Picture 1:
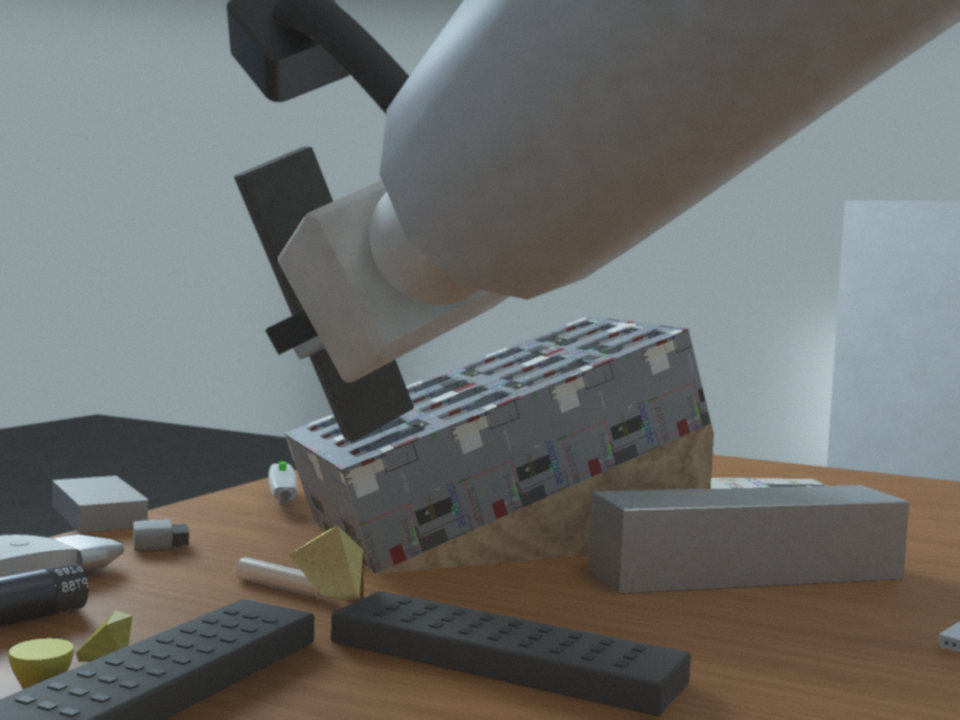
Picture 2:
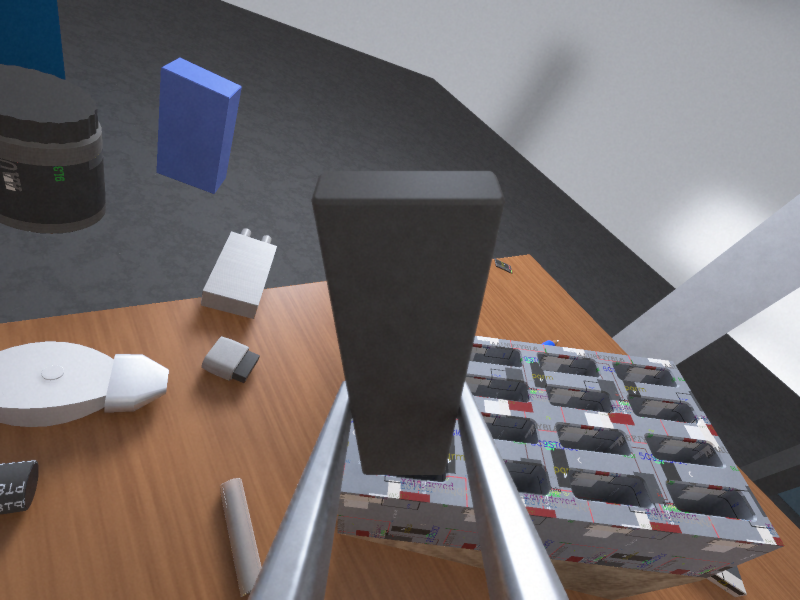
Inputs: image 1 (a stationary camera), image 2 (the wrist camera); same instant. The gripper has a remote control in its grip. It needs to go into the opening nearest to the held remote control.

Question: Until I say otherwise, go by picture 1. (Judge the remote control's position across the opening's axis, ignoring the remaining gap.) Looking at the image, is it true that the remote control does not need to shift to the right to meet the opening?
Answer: No
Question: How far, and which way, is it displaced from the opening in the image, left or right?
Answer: 1.3 mm left
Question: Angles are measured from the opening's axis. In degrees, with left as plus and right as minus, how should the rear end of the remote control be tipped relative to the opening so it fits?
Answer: -4°
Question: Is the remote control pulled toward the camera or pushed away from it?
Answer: pulled
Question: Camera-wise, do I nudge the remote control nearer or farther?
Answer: farther
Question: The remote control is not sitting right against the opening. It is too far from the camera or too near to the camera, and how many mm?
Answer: Too near to the camera, by 5.2 mm.
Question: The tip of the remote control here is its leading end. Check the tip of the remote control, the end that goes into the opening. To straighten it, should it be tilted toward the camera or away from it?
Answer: Toward the camera
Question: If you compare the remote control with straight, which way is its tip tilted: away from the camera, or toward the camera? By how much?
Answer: Away from the camera, 6 degrees
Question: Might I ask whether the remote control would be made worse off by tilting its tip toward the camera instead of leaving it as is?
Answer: No
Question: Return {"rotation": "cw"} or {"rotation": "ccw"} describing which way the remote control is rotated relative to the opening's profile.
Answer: {"rotation": "ccw"}
